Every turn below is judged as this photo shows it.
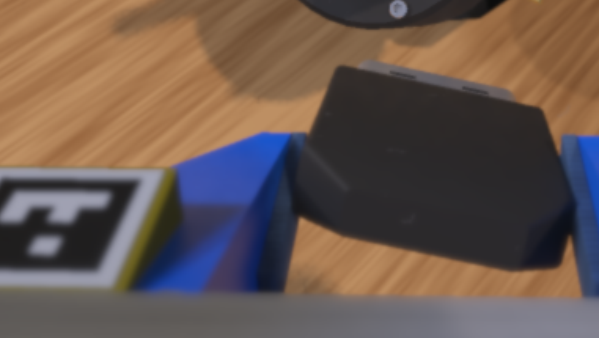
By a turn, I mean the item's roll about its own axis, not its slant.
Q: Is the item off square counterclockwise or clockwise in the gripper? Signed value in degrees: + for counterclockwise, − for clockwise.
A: -12

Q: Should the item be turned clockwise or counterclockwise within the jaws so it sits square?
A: Counterclockwise
